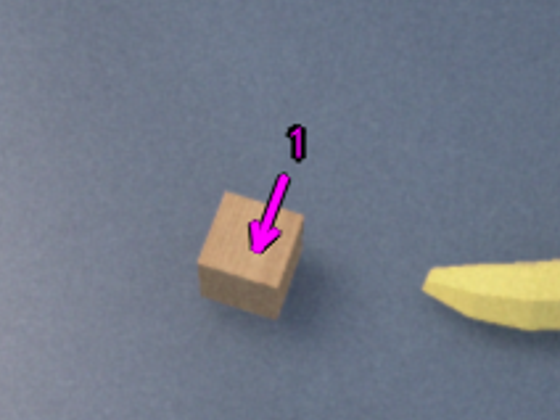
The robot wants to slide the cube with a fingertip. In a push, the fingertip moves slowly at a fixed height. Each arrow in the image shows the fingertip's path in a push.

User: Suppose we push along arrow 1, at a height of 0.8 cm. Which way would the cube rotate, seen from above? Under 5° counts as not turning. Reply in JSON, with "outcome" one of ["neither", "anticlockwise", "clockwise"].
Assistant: {"outcome": "neither"}
